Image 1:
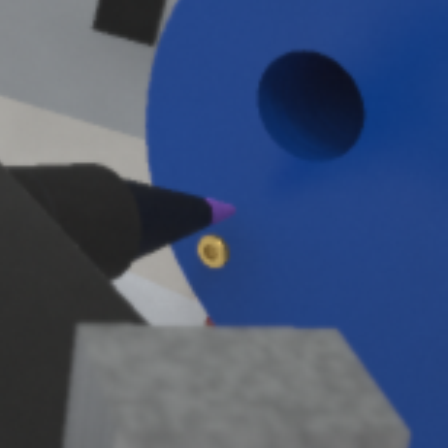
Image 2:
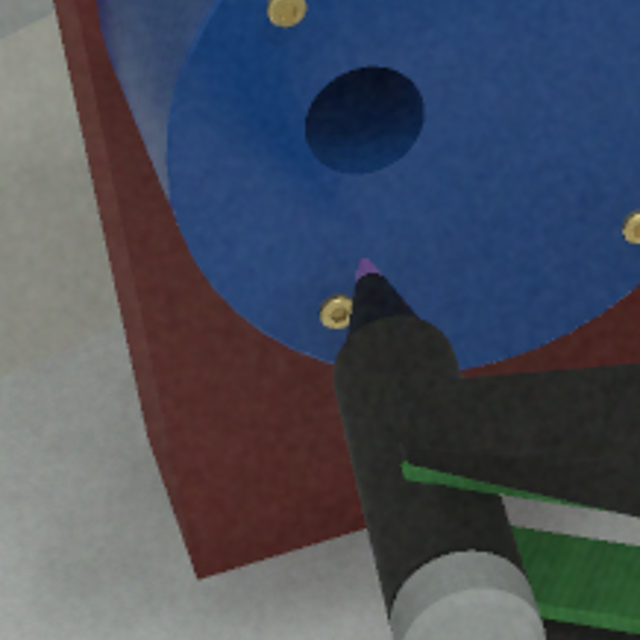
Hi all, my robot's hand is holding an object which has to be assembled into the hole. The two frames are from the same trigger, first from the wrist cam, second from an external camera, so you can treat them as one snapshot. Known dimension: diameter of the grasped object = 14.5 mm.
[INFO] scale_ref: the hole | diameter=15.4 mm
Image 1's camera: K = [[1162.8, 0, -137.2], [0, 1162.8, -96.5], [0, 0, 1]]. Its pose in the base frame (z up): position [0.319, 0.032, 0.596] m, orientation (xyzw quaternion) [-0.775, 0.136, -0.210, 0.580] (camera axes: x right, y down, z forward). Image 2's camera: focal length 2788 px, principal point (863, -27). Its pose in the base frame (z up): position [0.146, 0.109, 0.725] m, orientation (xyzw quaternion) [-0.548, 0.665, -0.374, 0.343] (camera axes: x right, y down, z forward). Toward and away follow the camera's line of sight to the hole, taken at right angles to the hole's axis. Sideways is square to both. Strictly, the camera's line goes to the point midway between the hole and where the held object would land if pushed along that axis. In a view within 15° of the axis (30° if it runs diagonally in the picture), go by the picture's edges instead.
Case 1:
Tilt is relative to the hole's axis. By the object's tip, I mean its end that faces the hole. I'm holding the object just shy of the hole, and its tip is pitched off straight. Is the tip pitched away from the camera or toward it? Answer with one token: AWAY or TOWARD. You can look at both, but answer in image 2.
AWAY
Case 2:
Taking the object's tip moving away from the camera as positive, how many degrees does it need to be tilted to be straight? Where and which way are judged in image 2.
-8°
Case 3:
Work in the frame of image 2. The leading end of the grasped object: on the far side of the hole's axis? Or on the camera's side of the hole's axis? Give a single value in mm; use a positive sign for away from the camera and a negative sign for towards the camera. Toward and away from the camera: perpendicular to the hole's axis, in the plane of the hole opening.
15
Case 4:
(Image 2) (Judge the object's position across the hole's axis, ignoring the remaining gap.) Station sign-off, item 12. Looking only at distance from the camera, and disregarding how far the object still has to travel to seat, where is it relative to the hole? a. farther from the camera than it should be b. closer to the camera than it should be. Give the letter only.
a
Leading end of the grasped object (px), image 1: (230, 210)
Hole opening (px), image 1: (308, 106)
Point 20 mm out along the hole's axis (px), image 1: (233, 131)
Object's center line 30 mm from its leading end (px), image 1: (88, 222)
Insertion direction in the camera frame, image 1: [0.73, -0.04, 0.68]
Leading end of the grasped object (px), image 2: (364, 263)
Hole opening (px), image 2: (365, 120)
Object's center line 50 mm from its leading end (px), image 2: (420, 462)
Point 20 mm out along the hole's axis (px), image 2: (408, 199)
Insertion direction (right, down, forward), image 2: [-0.40, -0.43, 0.81]
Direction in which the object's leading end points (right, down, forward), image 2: [-0.28, -0.35, 0.89]
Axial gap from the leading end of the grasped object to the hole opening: 6 mm
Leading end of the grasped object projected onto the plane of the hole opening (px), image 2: (352, 238)
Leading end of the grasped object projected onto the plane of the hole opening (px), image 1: (253, 200)
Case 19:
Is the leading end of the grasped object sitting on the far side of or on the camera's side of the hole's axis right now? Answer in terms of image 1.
Far side
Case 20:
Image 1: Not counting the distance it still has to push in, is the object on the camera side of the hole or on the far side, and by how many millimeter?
On the far side, 14 mm.
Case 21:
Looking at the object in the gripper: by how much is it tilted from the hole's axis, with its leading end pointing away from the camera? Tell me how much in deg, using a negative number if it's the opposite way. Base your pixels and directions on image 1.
0
